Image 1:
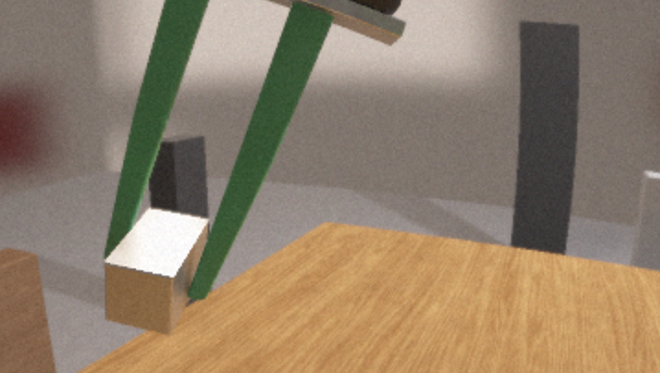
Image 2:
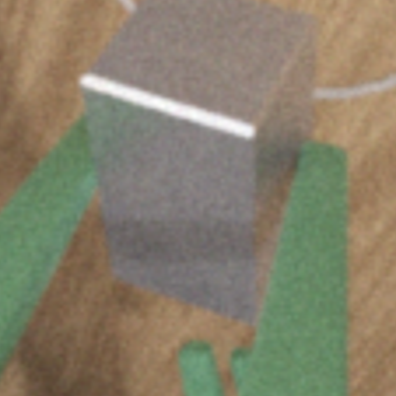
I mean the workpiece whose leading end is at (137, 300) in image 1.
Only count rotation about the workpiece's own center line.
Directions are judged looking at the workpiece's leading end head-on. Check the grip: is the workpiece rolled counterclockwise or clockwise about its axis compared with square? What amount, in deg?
12 degrees counterclockwise

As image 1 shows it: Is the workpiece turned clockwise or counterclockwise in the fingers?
counterclockwise

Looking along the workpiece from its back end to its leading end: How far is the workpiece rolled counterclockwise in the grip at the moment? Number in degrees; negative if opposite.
-12

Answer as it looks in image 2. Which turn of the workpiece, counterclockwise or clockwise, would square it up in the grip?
counterclockwise
